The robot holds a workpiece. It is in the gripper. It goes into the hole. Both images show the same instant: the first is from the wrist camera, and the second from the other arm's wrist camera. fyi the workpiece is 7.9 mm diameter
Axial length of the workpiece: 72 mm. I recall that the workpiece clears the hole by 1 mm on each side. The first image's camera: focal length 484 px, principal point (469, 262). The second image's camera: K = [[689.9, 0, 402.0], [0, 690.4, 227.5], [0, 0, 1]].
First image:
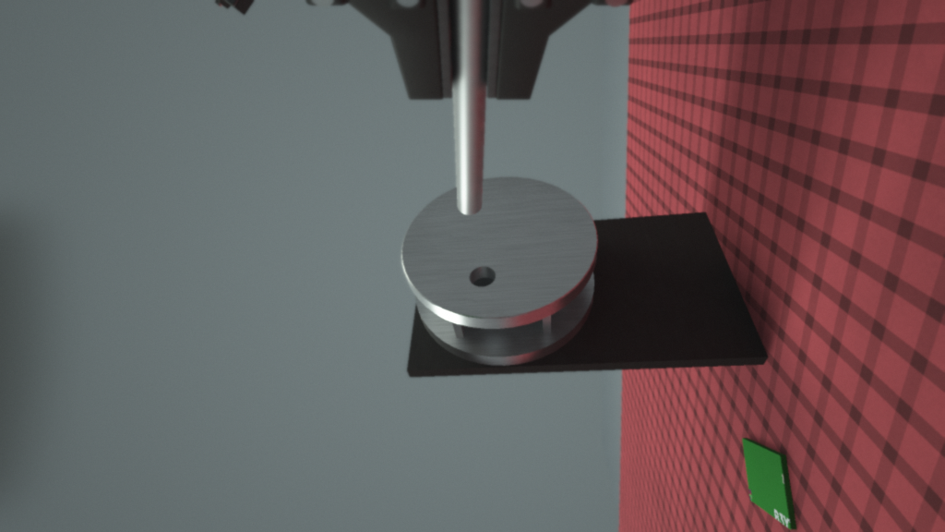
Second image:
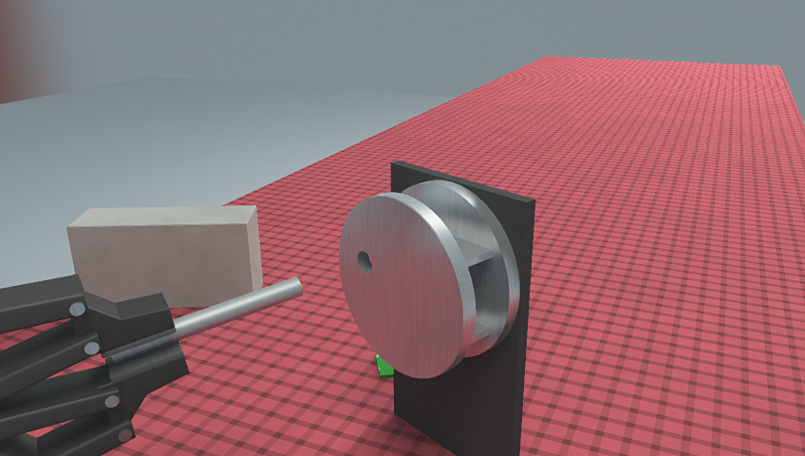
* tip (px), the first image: (469, 204)
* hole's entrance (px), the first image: (482, 276)
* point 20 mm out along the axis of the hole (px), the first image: (475, 238)
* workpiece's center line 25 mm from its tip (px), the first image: (469, 151)
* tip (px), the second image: (299, 286)
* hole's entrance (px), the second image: (364, 262)
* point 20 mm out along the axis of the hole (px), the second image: (326, 275)
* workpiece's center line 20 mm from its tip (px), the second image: (250, 303)
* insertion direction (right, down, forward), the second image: [0.75, -0.24, 0.62]
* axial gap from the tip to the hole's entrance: 34.1 mm
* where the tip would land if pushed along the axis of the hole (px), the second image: (366, 262)
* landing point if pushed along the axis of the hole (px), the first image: (482, 273)
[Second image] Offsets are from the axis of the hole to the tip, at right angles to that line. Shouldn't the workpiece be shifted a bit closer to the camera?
No
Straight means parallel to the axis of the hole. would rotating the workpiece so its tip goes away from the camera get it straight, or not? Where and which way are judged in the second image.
yes
